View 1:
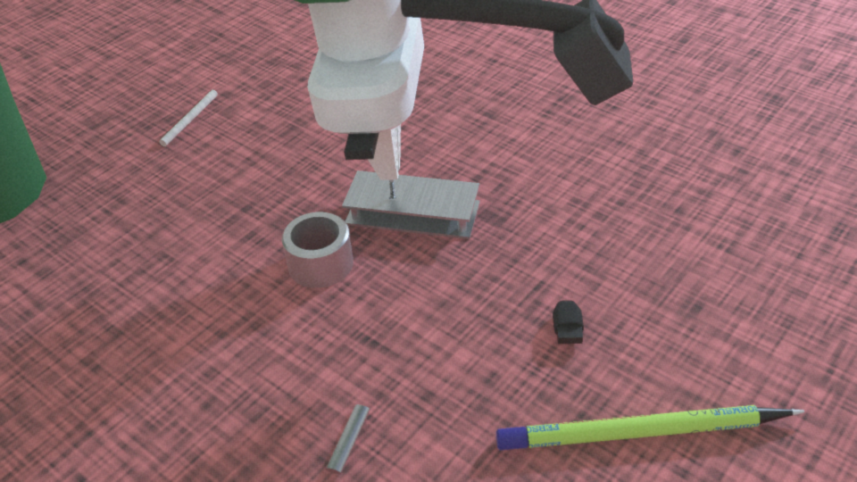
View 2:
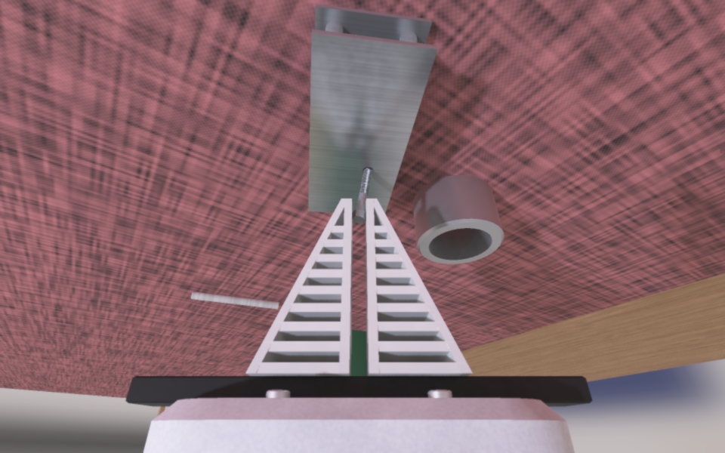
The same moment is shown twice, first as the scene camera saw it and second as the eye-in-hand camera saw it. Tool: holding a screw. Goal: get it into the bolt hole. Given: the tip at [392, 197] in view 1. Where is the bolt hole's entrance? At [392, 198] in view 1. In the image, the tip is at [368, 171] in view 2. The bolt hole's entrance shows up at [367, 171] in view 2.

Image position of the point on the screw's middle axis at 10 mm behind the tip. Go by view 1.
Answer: [391, 182]

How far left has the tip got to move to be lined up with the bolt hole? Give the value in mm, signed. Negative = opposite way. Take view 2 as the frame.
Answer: 0.0

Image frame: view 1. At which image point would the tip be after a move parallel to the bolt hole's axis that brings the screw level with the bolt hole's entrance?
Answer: [393, 198]

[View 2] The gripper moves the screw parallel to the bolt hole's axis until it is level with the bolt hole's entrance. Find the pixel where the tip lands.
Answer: [368, 170]

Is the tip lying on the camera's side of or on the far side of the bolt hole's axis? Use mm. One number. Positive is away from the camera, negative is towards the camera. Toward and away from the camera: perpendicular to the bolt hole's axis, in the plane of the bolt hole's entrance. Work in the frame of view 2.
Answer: -0.3

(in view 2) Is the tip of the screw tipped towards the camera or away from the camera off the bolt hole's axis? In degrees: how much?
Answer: 0 degrees

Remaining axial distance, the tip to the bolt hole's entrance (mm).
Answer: 0.4 mm

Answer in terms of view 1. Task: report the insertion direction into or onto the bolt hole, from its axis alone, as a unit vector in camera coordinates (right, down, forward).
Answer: [0.05, 0.72, 0.69]

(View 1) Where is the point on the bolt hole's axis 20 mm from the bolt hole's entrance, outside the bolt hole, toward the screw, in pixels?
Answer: [389, 171]

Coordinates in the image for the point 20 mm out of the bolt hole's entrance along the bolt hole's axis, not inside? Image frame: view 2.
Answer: [368, 215]

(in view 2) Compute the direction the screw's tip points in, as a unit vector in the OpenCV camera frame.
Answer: [0.16, -0.82, 0.55]
